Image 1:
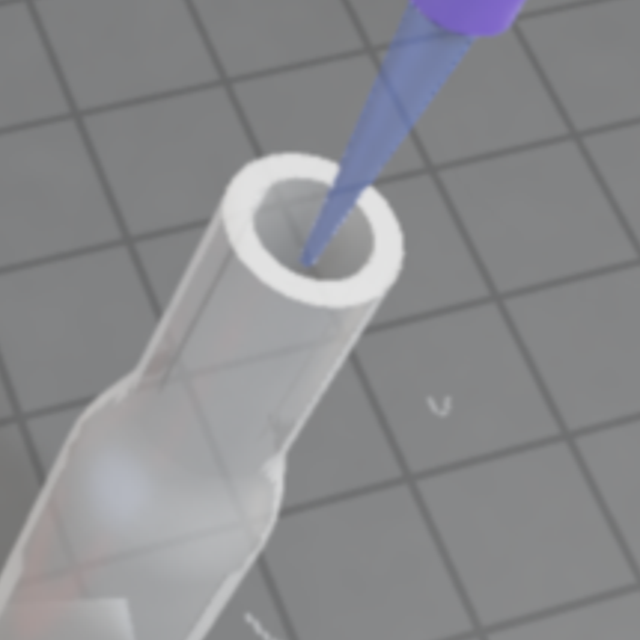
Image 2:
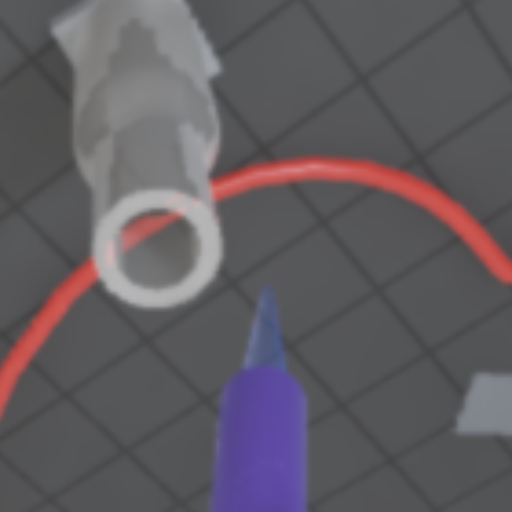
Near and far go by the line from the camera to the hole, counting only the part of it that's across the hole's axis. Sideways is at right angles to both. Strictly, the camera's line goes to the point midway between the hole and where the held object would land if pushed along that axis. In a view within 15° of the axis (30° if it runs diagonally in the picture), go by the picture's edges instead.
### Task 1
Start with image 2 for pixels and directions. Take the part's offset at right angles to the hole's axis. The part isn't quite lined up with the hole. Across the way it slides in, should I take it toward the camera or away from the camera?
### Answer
toward
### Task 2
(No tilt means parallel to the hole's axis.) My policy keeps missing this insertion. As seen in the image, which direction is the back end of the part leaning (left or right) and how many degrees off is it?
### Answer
Left, 7 degrees
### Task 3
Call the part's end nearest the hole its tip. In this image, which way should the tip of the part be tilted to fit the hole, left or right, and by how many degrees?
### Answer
Left, 7 degrees
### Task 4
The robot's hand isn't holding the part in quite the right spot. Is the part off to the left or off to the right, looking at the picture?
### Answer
It's off to the right.
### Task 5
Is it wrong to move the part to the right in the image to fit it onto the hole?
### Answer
Yes
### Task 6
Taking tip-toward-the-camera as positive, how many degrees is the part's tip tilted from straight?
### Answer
-2 degrees
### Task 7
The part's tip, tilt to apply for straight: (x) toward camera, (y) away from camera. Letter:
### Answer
x
